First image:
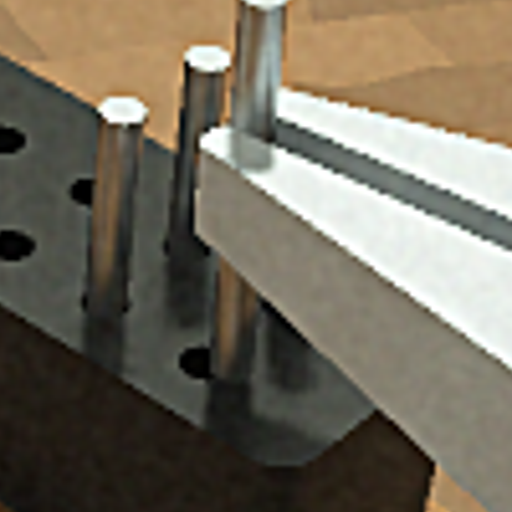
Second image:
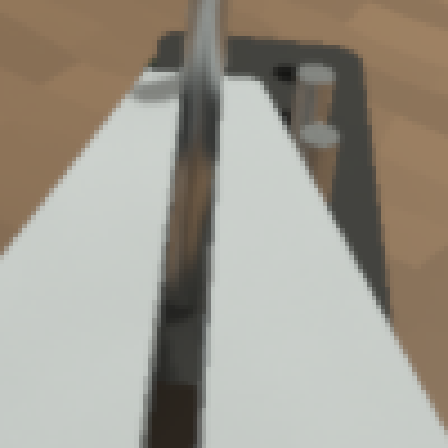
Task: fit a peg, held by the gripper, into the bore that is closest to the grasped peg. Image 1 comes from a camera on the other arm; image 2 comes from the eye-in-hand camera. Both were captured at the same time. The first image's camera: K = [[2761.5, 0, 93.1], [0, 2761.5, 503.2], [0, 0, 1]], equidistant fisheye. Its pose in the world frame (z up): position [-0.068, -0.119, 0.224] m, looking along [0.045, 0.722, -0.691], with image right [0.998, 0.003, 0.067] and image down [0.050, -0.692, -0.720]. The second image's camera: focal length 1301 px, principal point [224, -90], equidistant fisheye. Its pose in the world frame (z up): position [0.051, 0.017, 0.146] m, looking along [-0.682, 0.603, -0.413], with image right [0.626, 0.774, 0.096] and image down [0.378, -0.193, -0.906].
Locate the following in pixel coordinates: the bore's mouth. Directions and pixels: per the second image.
[184, 287]

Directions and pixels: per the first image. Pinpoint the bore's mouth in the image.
[204, 363]

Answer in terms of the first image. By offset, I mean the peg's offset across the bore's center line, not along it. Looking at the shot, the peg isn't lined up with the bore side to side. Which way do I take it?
Left

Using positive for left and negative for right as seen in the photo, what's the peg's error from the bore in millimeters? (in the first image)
-2.8 mm

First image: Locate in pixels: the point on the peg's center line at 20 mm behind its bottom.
[244, 215]

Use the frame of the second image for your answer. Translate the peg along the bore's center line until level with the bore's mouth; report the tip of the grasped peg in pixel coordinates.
[182, 305]

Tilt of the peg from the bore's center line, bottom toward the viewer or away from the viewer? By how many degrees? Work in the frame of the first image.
0°

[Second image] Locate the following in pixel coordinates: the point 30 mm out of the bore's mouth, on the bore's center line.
[205, 92]

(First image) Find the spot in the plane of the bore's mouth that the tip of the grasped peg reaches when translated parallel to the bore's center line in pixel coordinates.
[229, 378]

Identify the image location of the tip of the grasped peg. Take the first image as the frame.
[230, 367]

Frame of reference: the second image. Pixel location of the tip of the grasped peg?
[183, 295]

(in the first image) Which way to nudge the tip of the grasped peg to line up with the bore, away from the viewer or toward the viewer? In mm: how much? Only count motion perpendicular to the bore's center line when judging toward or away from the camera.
2.0 mm away

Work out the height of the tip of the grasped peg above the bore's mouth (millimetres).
1.7

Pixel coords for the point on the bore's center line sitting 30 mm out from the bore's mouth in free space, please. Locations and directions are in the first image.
[232, 133]

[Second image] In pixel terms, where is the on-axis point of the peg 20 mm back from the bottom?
[195, 165]
